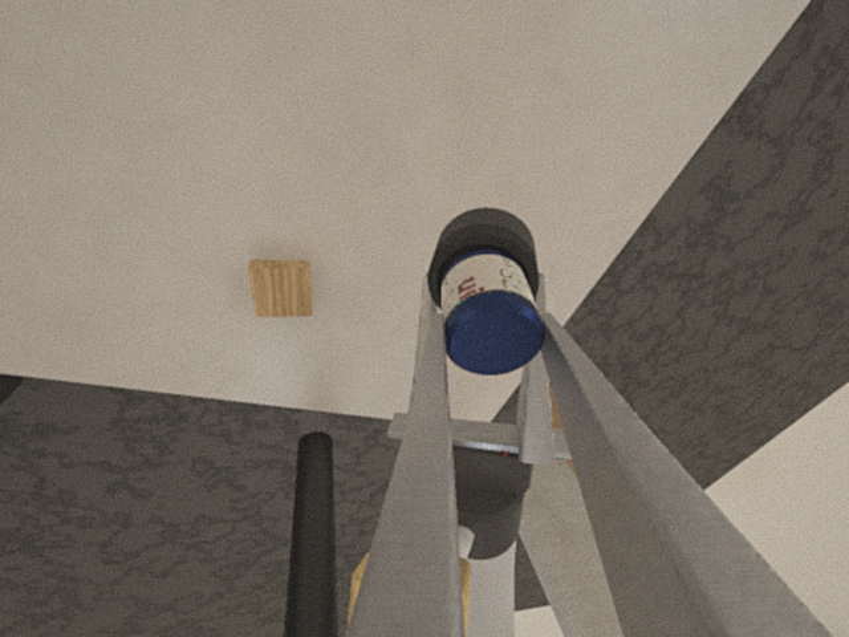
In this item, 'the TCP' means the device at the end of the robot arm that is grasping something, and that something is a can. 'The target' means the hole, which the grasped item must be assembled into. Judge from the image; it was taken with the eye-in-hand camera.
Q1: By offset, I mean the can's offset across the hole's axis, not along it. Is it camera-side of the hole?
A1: Yes.

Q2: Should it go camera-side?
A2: No.

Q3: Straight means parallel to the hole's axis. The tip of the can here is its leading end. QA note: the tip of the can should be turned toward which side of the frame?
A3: Right
